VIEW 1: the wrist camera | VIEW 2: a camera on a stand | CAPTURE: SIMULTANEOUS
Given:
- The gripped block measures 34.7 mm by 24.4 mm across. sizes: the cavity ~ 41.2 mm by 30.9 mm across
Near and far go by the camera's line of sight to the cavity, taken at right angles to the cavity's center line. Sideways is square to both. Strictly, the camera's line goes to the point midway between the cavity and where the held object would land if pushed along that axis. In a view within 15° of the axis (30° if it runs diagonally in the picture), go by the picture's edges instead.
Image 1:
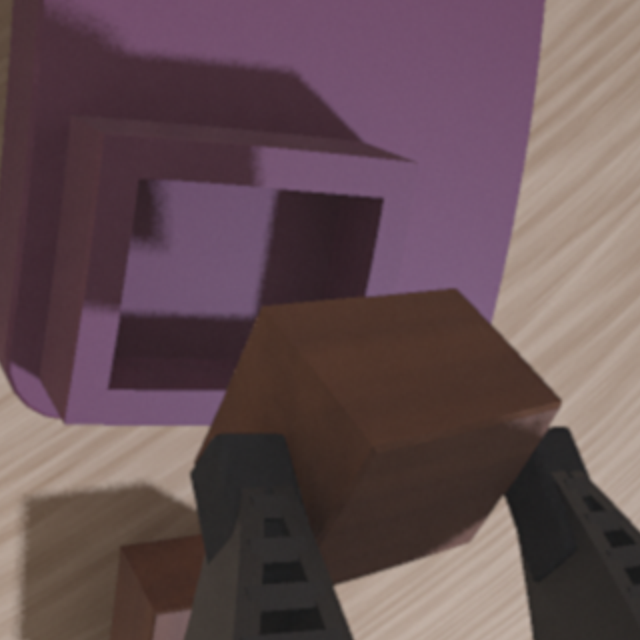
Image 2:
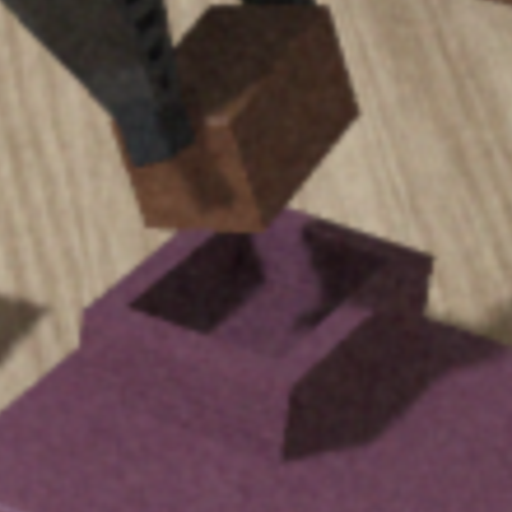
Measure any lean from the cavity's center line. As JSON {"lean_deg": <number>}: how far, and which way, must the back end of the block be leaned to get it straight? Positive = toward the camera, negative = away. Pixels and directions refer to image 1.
{"lean_deg": 19}
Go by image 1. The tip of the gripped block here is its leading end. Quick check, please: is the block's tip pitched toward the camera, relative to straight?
Yes
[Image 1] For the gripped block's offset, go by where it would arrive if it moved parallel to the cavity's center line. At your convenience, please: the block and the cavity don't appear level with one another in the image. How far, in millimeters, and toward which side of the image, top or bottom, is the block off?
Toward the bottom, 1.7 mm
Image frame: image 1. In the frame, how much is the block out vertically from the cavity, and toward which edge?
1.7 mm, toward the bottom edge
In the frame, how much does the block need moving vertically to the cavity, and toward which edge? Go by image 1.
1.7 mm, toward the top edge
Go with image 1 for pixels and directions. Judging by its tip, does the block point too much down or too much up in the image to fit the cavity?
up
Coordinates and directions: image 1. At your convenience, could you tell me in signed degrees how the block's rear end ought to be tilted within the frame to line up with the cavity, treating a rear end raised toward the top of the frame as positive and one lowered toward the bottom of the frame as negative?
+9°
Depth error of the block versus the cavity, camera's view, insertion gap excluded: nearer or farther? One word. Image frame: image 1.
farther
